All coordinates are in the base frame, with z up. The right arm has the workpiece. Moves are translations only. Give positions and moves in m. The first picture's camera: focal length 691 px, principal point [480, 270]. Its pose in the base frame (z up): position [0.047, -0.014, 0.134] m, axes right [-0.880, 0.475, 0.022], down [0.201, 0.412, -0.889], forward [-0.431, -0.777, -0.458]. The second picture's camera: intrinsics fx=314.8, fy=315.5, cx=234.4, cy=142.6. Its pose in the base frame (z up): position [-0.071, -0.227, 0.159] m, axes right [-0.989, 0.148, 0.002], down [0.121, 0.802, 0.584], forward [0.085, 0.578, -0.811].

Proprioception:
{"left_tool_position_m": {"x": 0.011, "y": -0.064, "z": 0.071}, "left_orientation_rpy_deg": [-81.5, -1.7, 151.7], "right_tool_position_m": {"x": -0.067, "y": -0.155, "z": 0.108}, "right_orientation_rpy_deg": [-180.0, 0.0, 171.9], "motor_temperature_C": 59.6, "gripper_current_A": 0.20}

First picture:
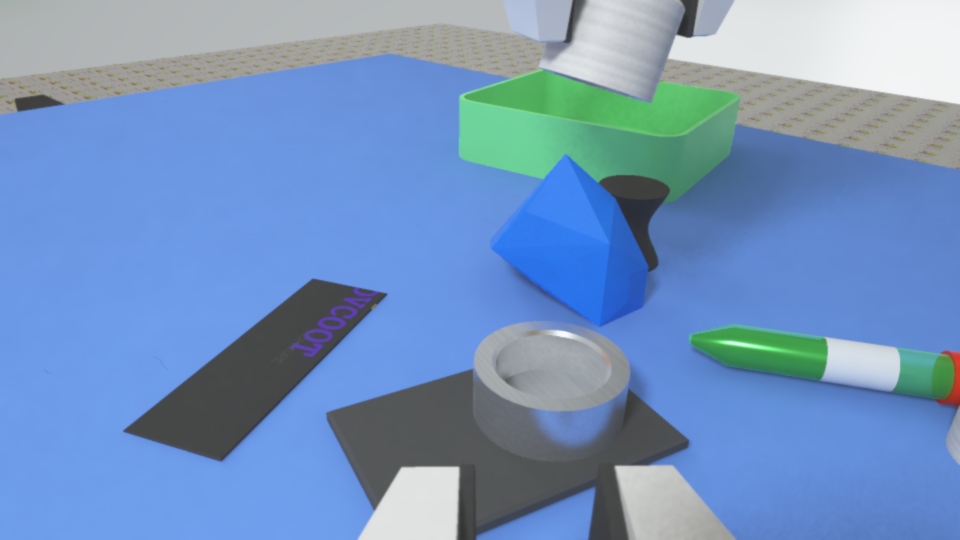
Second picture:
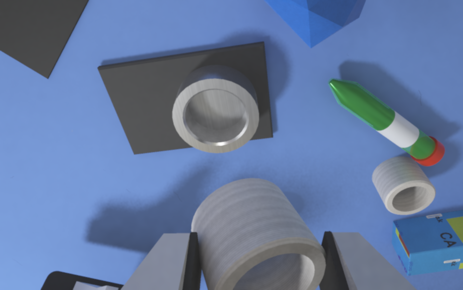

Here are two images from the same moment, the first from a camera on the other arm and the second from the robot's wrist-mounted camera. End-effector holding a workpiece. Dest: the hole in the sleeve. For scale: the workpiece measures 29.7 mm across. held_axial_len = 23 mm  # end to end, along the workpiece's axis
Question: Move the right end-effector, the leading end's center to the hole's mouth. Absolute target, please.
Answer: {"x": -0.054, "y": -0.146, "z": 0.034}
